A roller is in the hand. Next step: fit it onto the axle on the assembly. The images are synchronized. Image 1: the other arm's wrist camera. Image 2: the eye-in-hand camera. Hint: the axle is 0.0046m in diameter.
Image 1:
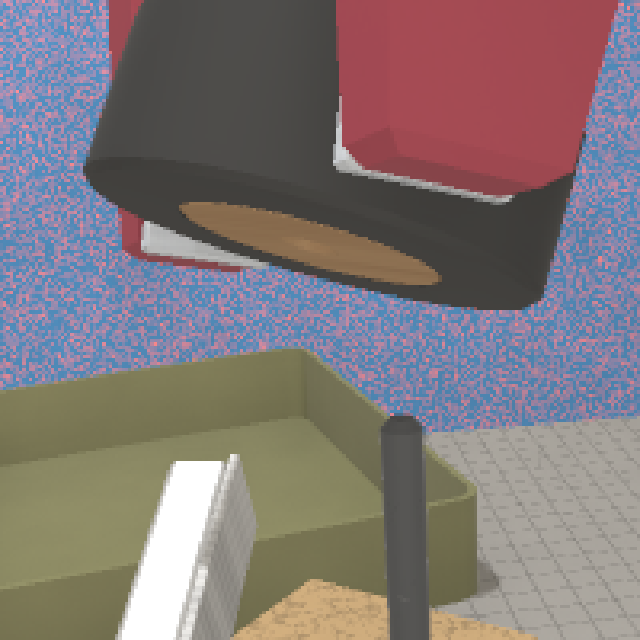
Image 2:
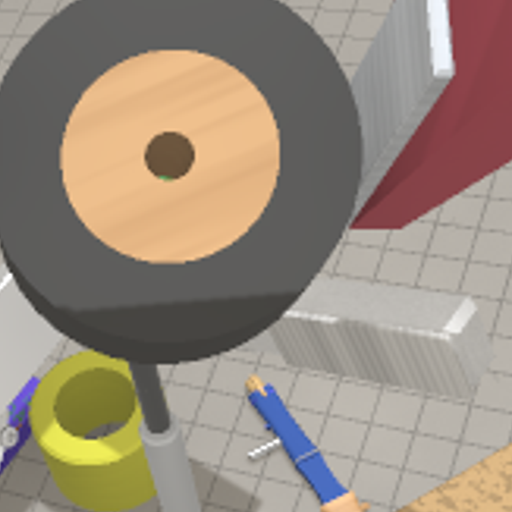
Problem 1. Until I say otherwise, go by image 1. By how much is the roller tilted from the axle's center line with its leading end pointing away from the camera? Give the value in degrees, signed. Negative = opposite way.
-20

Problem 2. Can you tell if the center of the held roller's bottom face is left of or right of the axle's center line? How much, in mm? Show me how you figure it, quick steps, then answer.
Leading end at (309, 245), axle at (401, 417)
Gap along the axis ≈ 17.2 mm
Pushed straight on, it lands at (317, 407)
Its miss has a component of 83.7 px left
Scale that way ≈ 9.68 px/mm
Offset = 83.7 / 9.68 = 8.6 mm
So: Left, 8.6 mm

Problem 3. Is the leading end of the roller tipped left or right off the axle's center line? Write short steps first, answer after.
Leading end at (309, 245)
10 mm back along its center line: (337, 152)
If it were straight, that would be at (306, 146)
The difference has a component of 29.8 px right
At about 9.97 px/mm, that's 29.8 / 9.97 = 3.0 mm
Its back end leans asin(3.0 / 10) = 17° that way, so its leading end points left
So: Left

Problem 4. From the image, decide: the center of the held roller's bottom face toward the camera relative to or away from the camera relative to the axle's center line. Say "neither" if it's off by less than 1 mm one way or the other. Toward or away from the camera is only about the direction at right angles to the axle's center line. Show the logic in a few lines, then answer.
Image 1: leading end at (309, 245), axle at (401, 417)
Image 2: leading end at (161, 198), axle at (127, 310)
Let g be the gap along the axis, d the offset away from image 1's camera, and s the offset to the right in image 1
s ≈ -8.6 mm
In image 1 it looks 17.5 mm out along the axis: 0.94 g + 0.33 d + 0.01 s = 17.5
In image 2 it looks 8.7 mm across the axis (right is positive): 0.79 d - 0.61 s = 8.7
Solving: g = 17.2 mm, d = 4.4 mm
So: Away

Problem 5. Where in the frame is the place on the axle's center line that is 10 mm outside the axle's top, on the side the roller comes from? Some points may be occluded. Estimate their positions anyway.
(398, 322)

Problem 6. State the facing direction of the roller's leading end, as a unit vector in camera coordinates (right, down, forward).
[-0.25, 0.97, -0.03]

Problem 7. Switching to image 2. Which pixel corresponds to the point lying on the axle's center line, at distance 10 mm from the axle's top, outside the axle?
(116, 269)

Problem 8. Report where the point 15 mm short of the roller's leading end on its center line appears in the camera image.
(168, 162)

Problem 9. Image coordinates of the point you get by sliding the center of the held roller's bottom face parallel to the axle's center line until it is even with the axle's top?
(176, 273)

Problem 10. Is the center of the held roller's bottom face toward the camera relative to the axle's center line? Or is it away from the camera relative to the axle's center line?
Away

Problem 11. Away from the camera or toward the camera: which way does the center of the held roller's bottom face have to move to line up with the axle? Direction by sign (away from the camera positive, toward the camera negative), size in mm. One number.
-4.5
